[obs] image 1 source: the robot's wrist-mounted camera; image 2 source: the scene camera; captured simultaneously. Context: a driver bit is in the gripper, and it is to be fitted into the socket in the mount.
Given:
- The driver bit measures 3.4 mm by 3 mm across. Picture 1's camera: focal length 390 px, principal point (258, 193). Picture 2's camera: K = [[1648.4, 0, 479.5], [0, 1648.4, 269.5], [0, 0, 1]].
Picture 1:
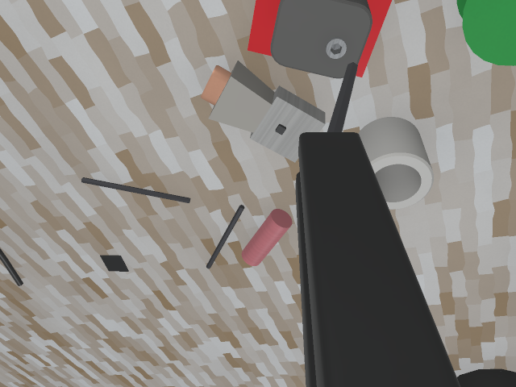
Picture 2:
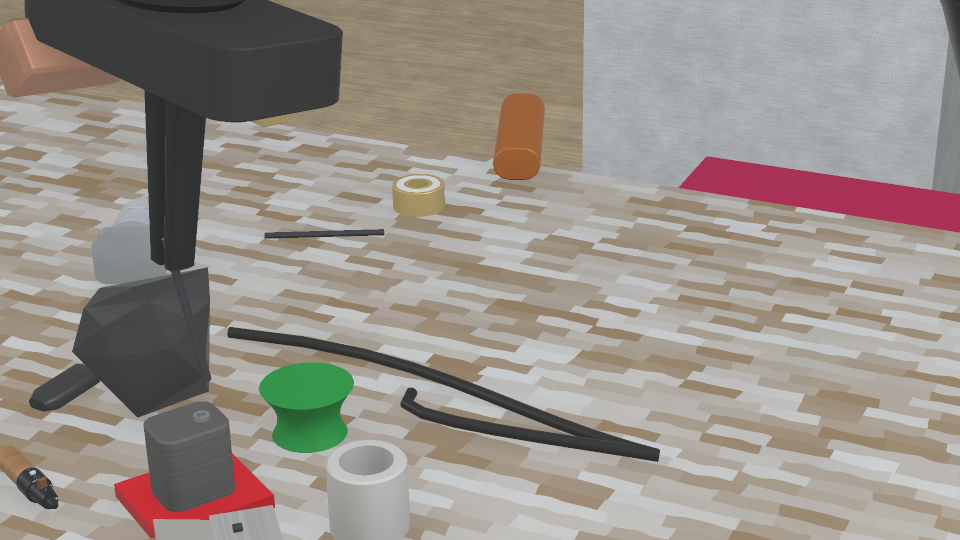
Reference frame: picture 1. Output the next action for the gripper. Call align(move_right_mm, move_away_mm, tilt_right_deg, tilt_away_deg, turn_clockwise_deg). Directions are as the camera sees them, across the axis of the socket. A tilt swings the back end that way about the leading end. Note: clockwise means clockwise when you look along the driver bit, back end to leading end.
align(-4.3, -1.2, 8, 5, 11)
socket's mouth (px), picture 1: (336, 48)
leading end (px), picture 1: (352, 67)
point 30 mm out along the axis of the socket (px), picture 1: (339, 89)
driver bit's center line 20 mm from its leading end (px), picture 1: (345, 93)
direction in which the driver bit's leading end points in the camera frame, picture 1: [0.28, -0.59, 0.76]
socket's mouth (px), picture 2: (201, 414)
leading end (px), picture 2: (207, 380)
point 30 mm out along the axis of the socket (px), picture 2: (194, 348)
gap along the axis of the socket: 14 mm
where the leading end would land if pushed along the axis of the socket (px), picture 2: (210, 410)
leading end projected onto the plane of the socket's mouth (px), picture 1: (350, 50)
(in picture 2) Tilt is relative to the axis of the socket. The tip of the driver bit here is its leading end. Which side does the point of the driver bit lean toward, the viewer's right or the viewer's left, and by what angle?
The viewer's right, 9°
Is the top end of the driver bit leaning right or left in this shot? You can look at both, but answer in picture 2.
Left.
